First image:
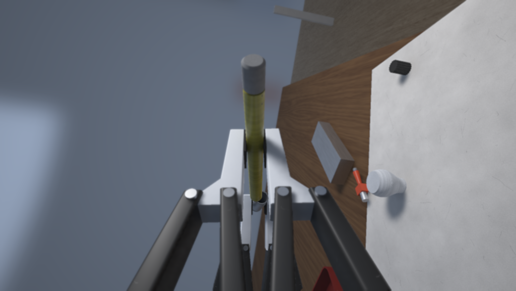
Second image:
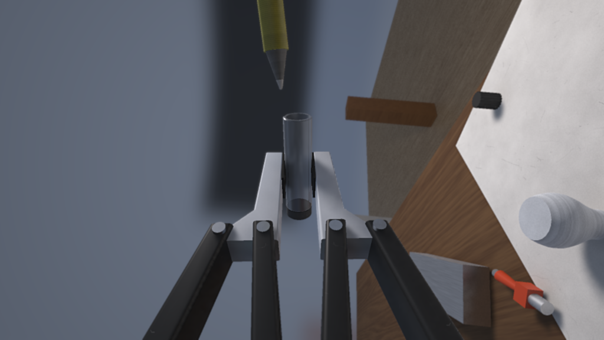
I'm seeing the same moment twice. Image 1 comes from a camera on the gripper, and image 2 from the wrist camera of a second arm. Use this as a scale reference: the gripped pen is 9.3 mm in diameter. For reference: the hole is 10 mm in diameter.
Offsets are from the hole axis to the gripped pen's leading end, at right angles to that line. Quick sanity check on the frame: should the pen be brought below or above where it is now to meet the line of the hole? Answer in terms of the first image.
Above
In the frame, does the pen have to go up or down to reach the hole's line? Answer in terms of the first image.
It has to go up in the frame.
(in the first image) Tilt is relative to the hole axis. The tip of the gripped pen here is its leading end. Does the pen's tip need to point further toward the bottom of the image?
No
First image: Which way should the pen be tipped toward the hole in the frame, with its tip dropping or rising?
rising
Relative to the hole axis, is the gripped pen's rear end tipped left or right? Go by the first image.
left
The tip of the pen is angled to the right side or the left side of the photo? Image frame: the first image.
It is angled to the right side.
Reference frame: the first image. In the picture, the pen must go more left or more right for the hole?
More right
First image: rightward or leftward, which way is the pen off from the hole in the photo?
leftward
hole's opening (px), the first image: [261, 197]
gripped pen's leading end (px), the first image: [256, 202]
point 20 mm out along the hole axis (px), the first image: [264, 192]
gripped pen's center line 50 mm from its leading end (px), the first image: [255, 173]
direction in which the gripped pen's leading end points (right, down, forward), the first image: [0.00, 0.58, 0.81]
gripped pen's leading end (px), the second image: [281, 89]
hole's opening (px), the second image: [297, 116]
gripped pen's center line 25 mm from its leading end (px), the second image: [272, 19]
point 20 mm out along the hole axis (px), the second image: [296, 67]
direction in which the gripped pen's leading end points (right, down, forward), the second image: [0.11, 0.97, 0.22]
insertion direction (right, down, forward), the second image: [0.01, 0.90, 0.43]
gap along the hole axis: 1.3 cm
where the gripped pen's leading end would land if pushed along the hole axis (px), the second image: [282, 121]
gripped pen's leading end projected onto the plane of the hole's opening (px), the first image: [254, 205]
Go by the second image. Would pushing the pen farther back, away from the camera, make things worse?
No
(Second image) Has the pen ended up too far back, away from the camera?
No
